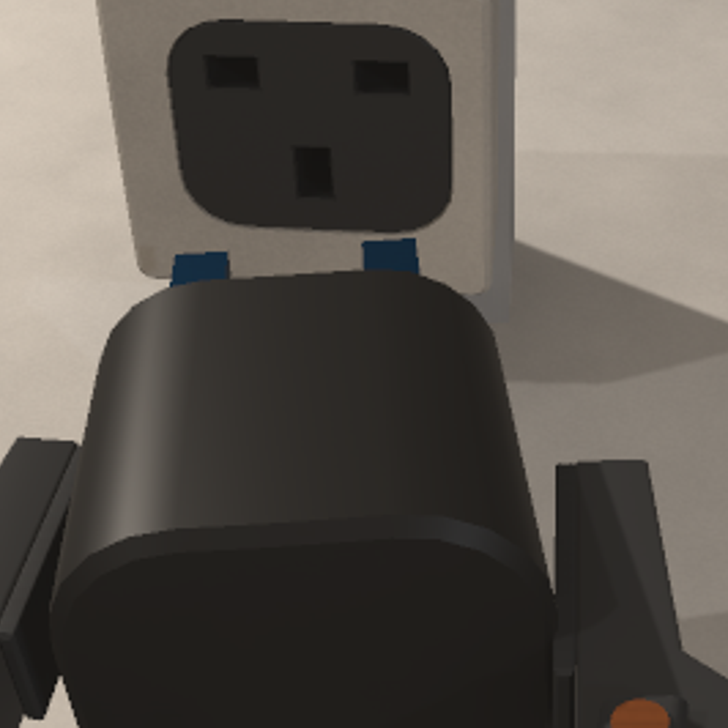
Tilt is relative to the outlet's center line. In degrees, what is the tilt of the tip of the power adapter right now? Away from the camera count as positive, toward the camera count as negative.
+10.2°
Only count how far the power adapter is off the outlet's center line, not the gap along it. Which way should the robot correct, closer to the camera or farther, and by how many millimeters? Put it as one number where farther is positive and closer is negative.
+3 mm
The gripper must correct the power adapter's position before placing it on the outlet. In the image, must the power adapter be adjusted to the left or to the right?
To the left
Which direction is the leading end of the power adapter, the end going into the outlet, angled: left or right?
left
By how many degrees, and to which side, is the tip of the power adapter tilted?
7.0° to the left
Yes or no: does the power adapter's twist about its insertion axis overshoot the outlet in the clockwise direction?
No
